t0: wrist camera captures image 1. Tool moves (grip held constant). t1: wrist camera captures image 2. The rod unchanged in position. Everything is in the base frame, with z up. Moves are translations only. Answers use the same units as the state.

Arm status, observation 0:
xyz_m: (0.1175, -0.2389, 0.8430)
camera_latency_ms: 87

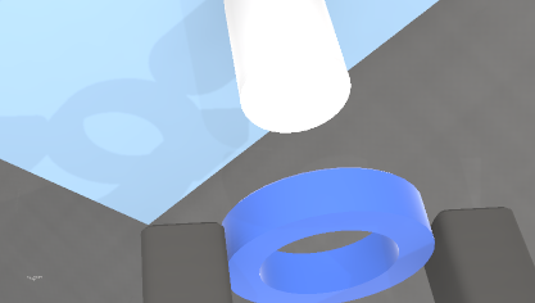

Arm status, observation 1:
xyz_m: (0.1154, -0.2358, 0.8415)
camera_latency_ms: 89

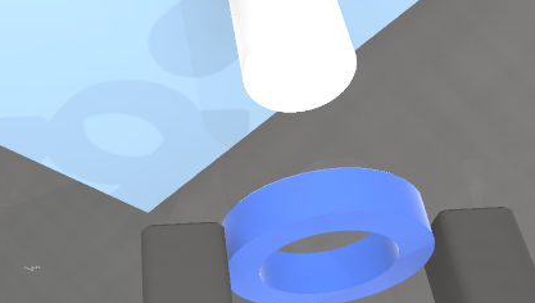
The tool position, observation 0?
(0.1175, -0.2389, 0.8430)
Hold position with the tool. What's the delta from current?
(0.0000, 0.0000, 0.0000)
